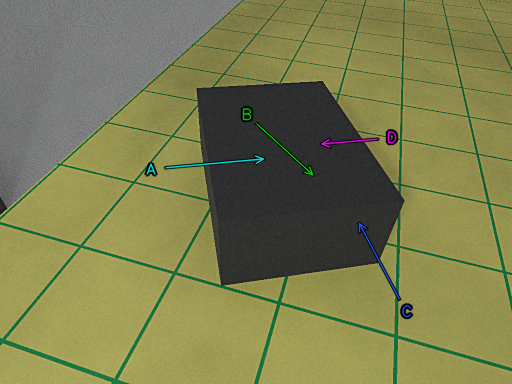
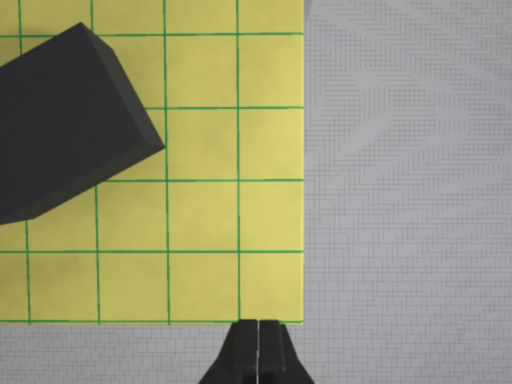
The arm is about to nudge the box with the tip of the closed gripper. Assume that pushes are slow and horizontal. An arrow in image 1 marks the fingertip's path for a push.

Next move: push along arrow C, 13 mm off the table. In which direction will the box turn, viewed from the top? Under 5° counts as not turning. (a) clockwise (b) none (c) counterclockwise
c
